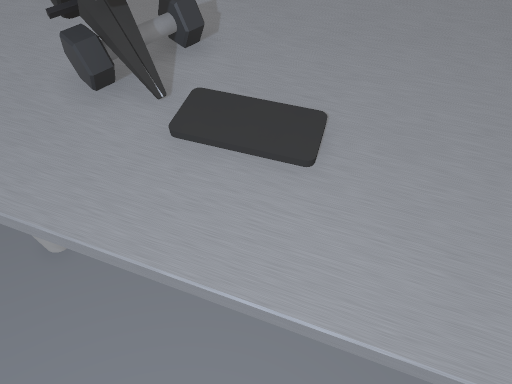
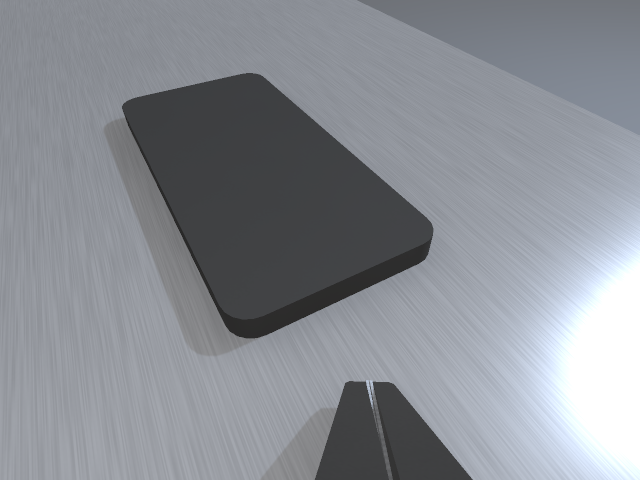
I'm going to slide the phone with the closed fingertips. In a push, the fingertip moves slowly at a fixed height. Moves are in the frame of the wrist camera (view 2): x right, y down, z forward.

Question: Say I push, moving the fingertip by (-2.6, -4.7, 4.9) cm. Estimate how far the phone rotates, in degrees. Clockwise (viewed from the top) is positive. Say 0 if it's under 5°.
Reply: 0

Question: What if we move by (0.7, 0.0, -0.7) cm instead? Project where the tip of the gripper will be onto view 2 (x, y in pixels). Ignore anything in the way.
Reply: (402, 399)

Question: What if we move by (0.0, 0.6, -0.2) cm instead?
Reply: (369, 417)

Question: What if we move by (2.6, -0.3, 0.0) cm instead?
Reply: (474, 376)
